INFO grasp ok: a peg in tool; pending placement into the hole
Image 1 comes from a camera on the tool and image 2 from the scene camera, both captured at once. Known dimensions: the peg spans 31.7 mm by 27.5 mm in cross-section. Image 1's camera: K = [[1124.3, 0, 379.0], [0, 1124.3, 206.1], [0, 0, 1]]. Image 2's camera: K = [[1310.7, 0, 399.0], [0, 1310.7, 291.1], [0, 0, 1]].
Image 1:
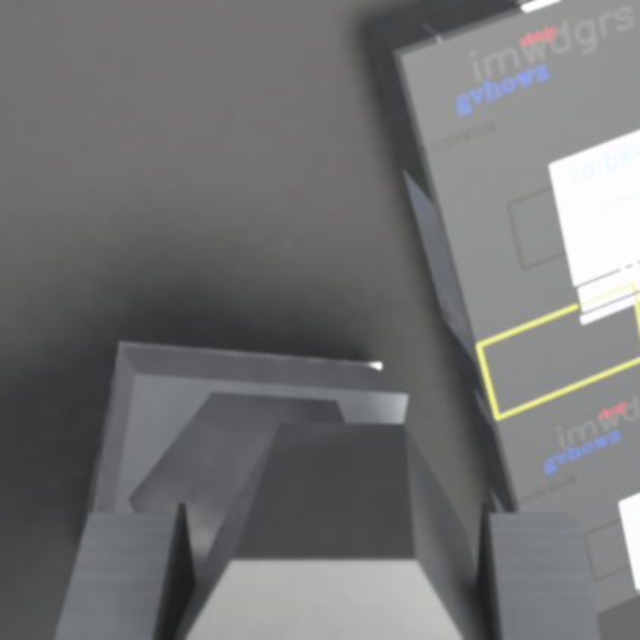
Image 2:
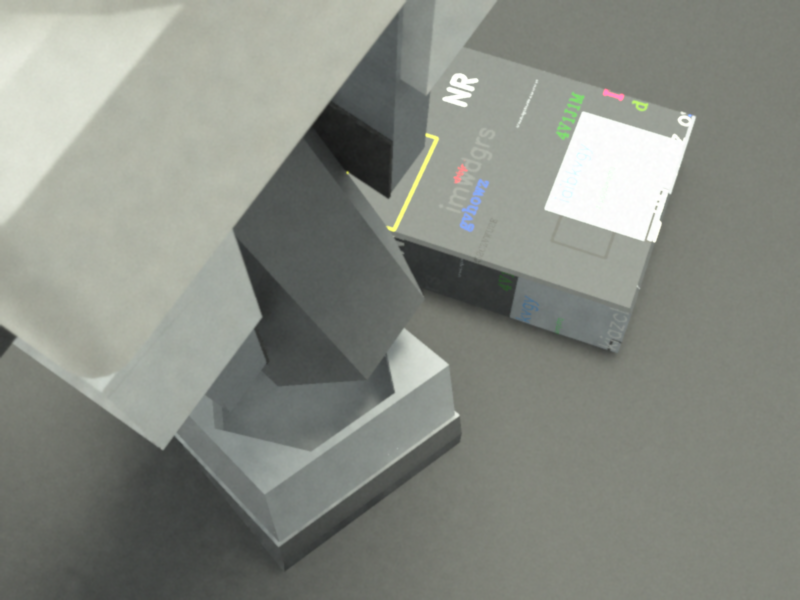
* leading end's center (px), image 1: (342, 529)
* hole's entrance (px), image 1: (257, 503)
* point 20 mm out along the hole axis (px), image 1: (297, 573)
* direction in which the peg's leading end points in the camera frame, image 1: [0.00, -0.06, 1.00]
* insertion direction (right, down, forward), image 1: [-0.33, -0.16, 0.93]
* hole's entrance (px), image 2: (299, 371)
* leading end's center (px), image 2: (335, 307)
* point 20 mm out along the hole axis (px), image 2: (278, 286)
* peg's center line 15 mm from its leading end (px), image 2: (293, 259)
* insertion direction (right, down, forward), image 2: [0.11, 0.70, 0.71]
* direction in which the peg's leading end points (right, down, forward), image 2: [0.39, 0.50, 0.77]
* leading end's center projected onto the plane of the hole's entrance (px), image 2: (342, 341)
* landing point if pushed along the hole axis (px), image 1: (323, 503)
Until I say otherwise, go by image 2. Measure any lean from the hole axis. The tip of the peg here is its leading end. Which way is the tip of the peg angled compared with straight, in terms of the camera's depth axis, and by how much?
Away from the camera, 7°
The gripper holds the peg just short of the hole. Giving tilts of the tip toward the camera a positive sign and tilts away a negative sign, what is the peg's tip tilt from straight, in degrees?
-7°
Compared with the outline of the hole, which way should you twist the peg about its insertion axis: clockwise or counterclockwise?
Twist it clockwise.
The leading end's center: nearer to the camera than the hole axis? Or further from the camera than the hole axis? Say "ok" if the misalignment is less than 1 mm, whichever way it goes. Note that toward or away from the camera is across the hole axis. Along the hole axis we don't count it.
further
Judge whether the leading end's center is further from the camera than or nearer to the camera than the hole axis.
further
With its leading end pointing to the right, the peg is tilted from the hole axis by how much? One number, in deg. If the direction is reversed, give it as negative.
19
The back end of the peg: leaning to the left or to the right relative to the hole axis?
left
